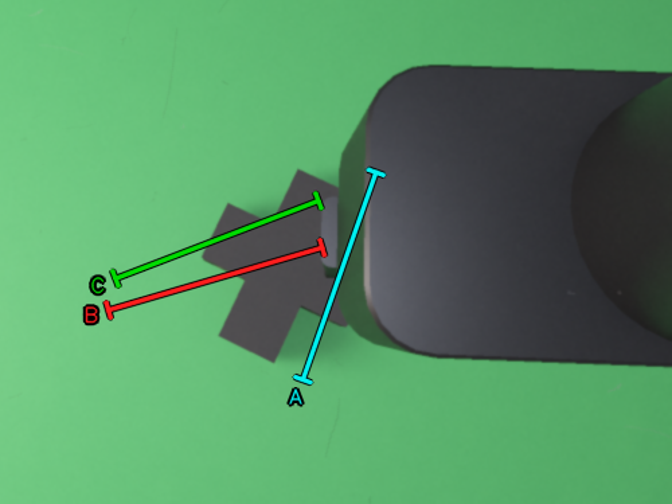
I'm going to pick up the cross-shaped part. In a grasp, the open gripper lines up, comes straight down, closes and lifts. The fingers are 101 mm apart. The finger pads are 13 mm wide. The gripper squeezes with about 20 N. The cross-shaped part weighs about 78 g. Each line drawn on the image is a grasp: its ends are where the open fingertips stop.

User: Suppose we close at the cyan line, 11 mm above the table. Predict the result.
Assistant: It's held firmly, and lifts cleanly.
